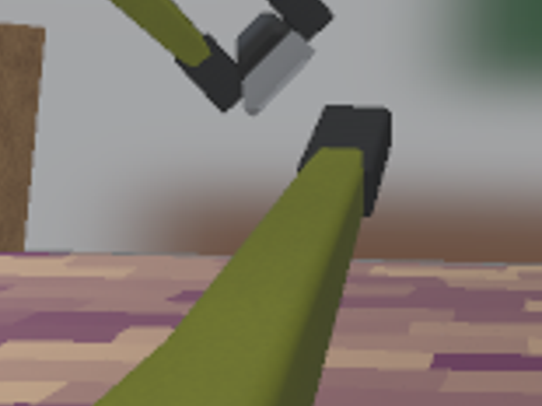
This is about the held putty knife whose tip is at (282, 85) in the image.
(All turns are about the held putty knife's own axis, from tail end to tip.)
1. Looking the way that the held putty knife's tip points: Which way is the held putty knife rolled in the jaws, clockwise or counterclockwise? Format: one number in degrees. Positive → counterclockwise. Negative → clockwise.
-5.4
